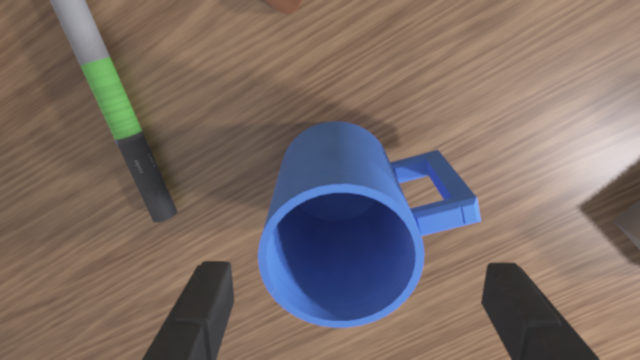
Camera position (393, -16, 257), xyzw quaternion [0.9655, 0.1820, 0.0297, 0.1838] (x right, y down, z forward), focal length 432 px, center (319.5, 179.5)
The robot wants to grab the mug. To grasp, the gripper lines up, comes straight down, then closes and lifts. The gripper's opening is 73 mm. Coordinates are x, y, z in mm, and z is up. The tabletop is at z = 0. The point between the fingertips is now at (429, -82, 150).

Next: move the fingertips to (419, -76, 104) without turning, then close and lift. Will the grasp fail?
Yes

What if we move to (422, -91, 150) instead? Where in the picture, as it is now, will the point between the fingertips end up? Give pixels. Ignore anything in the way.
(324, 301)

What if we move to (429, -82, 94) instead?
(348, 203)

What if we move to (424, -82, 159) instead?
(343, 295)

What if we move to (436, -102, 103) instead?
(345, 259)
